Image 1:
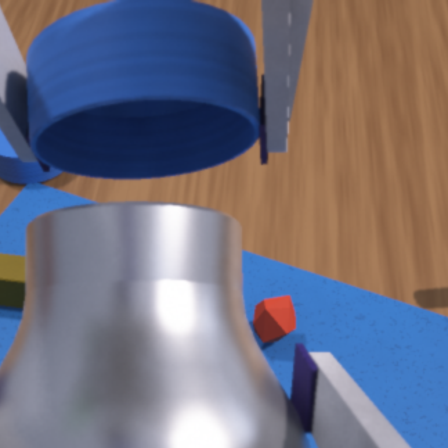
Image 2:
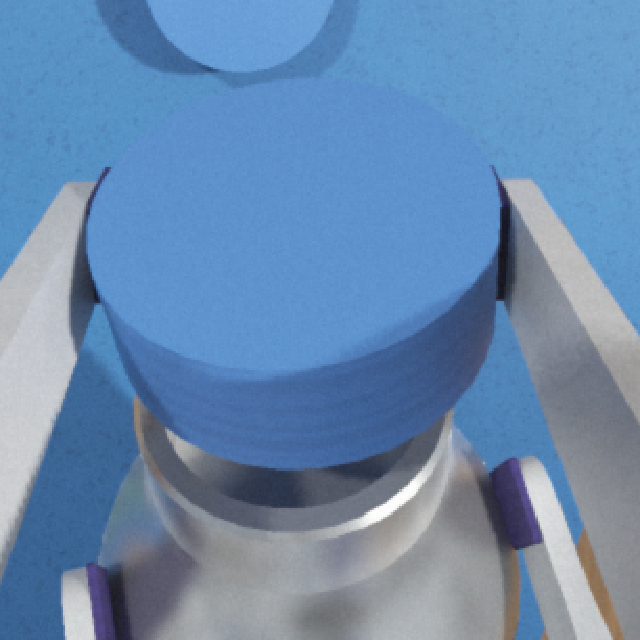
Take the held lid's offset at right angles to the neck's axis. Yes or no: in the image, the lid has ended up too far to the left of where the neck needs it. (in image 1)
No
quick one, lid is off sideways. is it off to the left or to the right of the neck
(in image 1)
to the right
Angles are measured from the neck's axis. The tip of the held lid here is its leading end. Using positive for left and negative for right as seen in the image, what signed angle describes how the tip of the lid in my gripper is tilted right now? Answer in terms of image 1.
-3°
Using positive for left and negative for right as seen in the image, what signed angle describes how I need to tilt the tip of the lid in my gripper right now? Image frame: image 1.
3°
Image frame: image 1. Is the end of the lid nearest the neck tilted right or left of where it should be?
right
